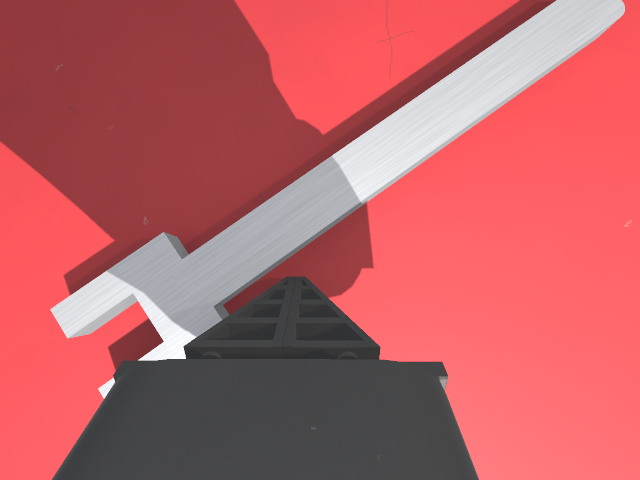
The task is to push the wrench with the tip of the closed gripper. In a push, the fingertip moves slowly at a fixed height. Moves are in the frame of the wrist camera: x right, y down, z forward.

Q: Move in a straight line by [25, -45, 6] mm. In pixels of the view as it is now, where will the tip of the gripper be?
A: [354, 178]

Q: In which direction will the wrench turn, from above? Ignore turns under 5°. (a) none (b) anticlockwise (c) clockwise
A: a

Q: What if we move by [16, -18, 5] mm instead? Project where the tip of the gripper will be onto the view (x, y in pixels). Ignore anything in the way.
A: [334, 238]

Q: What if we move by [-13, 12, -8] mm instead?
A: [262, 314]

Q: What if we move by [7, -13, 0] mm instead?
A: [313, 251]
